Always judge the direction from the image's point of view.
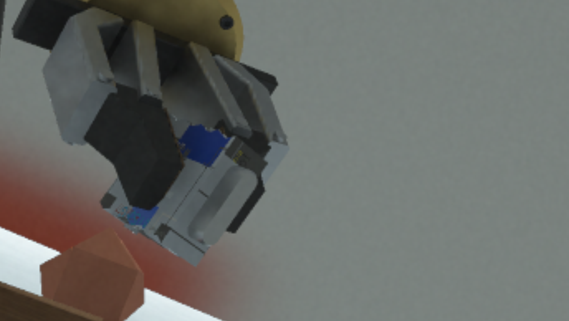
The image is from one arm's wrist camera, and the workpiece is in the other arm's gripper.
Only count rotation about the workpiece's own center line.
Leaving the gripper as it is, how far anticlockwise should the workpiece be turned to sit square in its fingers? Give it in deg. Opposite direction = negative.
19

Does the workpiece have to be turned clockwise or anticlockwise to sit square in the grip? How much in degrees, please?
Anticlockwise, 19 deg
